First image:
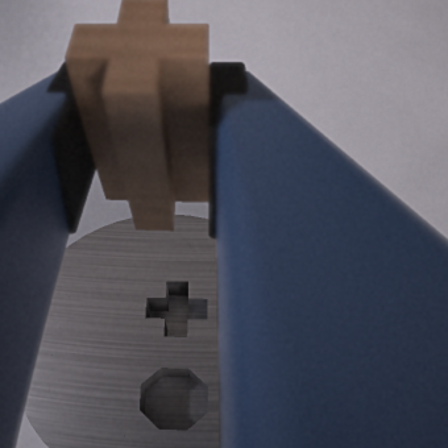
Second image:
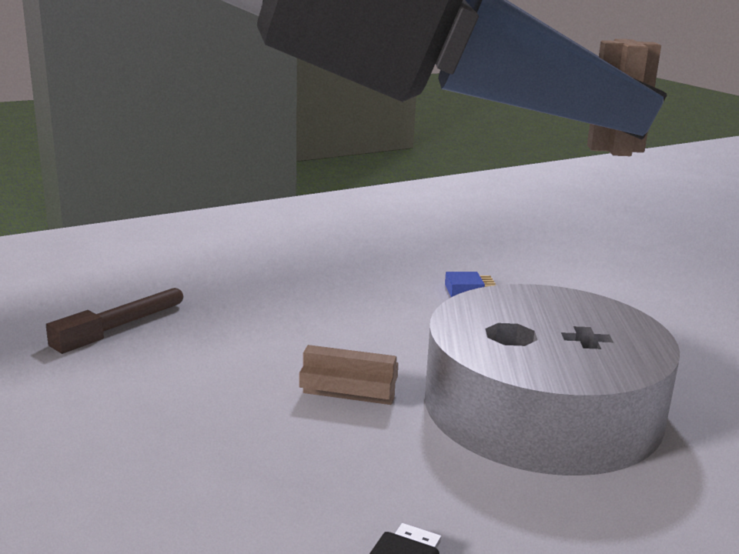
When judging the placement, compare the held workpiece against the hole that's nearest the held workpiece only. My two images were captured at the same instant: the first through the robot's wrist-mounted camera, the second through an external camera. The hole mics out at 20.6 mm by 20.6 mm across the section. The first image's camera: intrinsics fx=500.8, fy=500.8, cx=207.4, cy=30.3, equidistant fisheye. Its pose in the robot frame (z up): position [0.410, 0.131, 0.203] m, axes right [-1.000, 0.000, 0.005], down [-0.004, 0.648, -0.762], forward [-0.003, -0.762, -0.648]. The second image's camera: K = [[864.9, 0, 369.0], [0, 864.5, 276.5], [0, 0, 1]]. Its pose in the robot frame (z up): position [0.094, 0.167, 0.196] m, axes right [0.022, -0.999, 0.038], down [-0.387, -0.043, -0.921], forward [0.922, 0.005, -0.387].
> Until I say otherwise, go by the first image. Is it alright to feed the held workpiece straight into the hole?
Yes. It's lined up and straight, so slide it straight in.
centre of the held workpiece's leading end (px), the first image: [158, 187]
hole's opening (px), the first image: [176, 308]
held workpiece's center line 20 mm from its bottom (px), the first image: [149, 126]
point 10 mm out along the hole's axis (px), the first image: [175, 299]
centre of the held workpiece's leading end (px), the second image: [615, 149]
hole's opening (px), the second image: [587, 337]
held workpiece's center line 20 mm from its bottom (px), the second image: [622, 97]
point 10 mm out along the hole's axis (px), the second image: [590, 315]
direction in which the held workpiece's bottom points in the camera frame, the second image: [-0.03, 0.92, 0.38]
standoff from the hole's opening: 80.4 mm
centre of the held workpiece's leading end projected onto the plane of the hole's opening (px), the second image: [586, 337]
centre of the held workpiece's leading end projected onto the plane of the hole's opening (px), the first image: [176, 308]
